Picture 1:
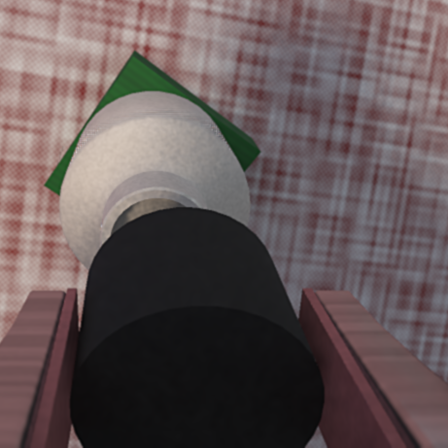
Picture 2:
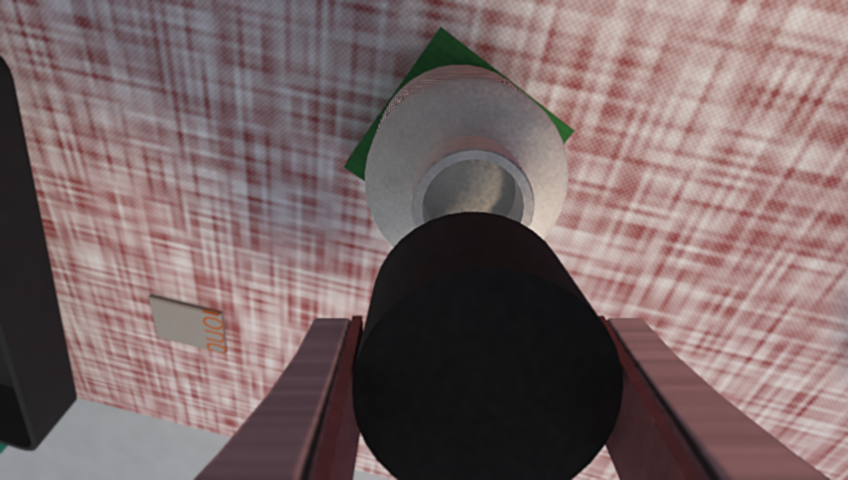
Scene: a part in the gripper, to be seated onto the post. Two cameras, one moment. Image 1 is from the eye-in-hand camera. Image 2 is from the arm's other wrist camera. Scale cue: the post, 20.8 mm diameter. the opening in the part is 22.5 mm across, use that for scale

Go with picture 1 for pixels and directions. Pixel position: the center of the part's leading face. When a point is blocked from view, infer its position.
(181, 291)

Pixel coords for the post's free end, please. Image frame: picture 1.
(157, 242)

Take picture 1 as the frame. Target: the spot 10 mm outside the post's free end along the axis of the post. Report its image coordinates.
(159, 268)

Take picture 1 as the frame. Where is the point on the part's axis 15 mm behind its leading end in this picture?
(191, 369)

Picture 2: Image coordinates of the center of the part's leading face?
(470, 306)

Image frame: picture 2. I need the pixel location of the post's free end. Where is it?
(473, 209)

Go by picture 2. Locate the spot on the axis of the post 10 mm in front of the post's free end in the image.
(478, 230)

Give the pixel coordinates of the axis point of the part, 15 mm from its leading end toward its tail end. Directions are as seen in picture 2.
(481, 364)

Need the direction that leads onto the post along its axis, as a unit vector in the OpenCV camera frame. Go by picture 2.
[0.00, -0.37, 0.93]

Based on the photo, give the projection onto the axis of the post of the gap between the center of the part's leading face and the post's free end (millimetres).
25.8

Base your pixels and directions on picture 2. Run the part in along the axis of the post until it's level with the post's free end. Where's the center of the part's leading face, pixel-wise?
(458, 234)

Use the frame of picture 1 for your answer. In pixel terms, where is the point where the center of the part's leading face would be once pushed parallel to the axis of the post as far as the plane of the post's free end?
(170, 219)

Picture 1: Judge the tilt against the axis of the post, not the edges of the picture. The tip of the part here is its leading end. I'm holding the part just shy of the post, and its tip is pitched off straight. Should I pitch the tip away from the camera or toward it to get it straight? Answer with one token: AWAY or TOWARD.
AWAY

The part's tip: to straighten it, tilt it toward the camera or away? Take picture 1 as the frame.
Away, by 5°.

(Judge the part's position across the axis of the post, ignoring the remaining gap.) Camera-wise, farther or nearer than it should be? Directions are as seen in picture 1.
Nearer

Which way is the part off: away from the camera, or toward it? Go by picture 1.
toward

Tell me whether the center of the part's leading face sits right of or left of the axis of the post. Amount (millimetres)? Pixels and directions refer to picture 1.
2.8 mm right
